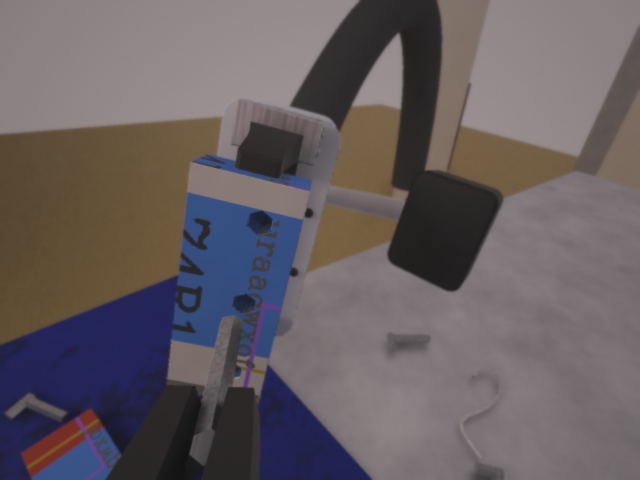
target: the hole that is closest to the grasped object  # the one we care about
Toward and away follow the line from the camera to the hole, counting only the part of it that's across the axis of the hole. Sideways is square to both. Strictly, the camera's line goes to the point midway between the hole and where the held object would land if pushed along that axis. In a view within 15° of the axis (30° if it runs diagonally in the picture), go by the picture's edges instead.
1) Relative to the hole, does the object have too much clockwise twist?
Yes.
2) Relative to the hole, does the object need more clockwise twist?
No.
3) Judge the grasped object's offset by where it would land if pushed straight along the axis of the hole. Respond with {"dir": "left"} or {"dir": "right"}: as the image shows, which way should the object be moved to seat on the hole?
{"dir": "right"}
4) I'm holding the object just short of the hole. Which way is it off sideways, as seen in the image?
Left.
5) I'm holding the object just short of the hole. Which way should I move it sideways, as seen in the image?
Right.
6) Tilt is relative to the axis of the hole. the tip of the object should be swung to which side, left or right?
right
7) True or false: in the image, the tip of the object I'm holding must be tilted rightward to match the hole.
True
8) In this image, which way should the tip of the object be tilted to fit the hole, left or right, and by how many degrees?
Right, 8 degrees
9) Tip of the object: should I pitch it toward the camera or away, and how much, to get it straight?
Away, 9°
